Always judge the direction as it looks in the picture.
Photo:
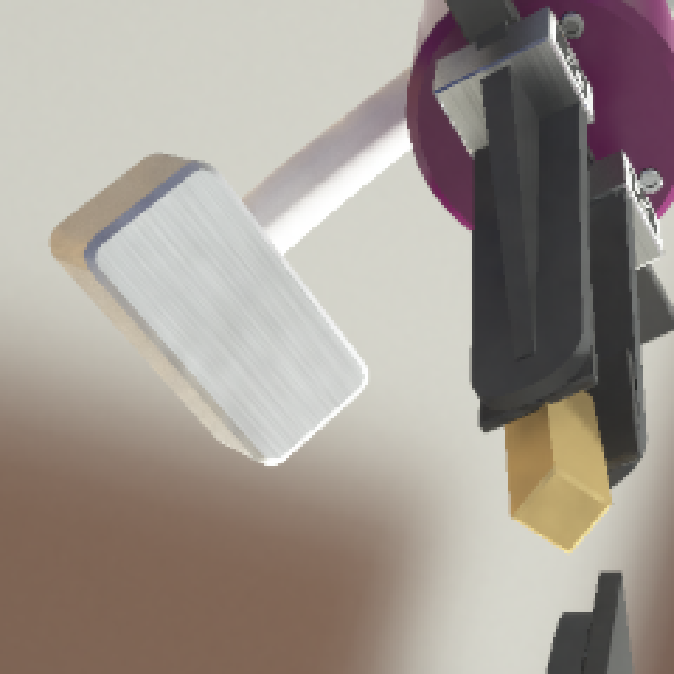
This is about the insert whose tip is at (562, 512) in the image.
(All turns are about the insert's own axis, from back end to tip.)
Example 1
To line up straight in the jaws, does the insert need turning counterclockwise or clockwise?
clockwise

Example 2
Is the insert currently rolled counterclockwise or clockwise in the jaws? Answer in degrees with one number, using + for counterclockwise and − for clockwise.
24
